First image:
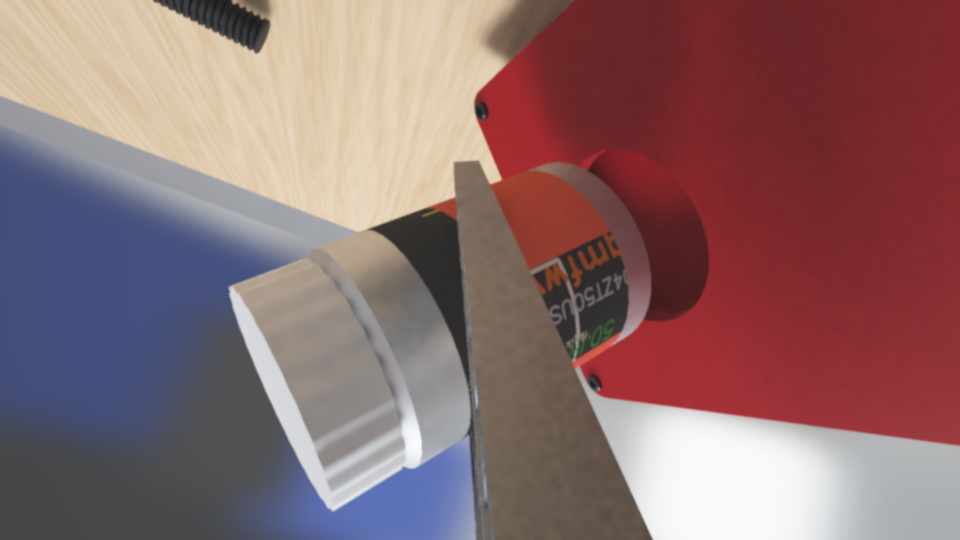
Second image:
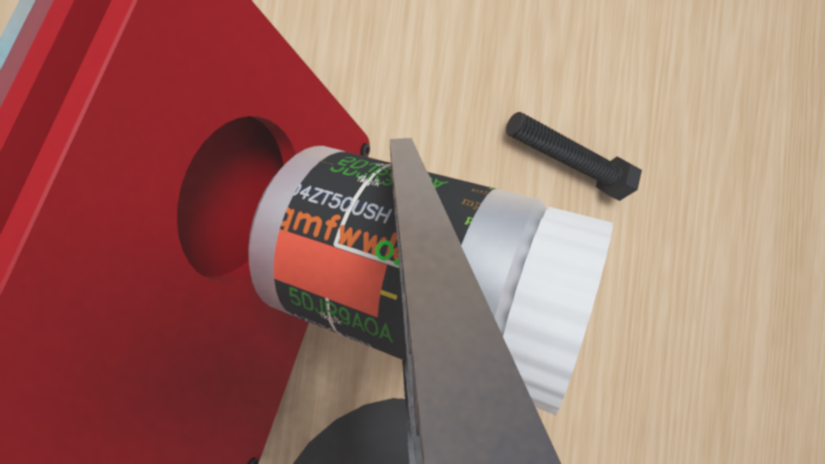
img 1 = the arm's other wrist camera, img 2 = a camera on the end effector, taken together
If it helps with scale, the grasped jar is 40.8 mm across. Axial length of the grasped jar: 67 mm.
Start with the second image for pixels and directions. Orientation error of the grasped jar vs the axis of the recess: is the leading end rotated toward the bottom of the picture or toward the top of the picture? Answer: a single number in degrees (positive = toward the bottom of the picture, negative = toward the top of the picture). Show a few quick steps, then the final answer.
Leading end at [301, 226]
50 mm back along its center line: [497, 290]
If it were straight, that would be at [499, 284]
The difference has a component of 5.2 px toward the bottom of the picture
At about 4.79 px/mm, that's 5.2 / 4.79 = 1.1 mm
Its back end leans asin(1.1 / 50) = 1° that way, so its leading end points toward the top of the picture
Final answer: -1
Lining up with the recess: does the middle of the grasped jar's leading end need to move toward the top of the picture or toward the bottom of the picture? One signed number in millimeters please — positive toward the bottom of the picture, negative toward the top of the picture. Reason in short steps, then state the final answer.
Leading end at [301, 226], recess at [248, 201]
Gap along the axis ≈ 15.7 mm
Pushed straight in, it lands at [251, 211]
Its miss has a component of 8.9 px toward the bottom of the picture
Scale that way ≈ 3.92 px/mm
Offset = 8.9 / 3.92 = 2.3 mm
Final answer: -2.3
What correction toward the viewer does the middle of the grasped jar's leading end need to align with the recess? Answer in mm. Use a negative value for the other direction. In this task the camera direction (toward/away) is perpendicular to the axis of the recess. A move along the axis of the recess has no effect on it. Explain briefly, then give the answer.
The second image: leading end at [301, 226], recess at [248, 201]
The first image: leading end at [580, 251], recess at [627, 238]
Let g be the gap along the axis, d the offset away from the second image's camera, and s the offset downward in the second image
s ≈ 2.3 mm
In the second image it looks 13.6 mm out along the axis: 0.77 g + 0.64 d - 0.01 s = 13.6
In the first image it looks -2.2 mm across the axis (down is positive): -1.0 d + 0.05 s = -2.2
Solving: g = 15.8 mm, d = 2.3 mm
Final answer: +2.3
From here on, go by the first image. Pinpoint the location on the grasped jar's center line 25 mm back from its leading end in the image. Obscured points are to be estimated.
[489, 295]
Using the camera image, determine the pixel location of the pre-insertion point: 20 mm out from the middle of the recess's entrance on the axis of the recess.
[565, 270]
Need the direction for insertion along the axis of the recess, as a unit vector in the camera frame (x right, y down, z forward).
[0.81, -0.38, 0.45]
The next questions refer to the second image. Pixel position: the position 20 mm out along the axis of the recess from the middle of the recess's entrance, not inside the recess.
[313, 220]
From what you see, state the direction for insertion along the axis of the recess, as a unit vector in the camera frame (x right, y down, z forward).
[-0.91, -0.25, 0.35]
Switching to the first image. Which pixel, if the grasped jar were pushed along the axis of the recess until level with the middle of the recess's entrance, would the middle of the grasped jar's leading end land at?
[629, 226]
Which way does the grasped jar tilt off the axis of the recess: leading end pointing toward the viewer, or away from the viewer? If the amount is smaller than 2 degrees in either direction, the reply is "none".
none
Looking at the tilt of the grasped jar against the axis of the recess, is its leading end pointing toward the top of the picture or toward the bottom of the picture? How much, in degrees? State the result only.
0 degrees
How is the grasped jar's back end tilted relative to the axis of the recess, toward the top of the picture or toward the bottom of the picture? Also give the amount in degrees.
0 degrees
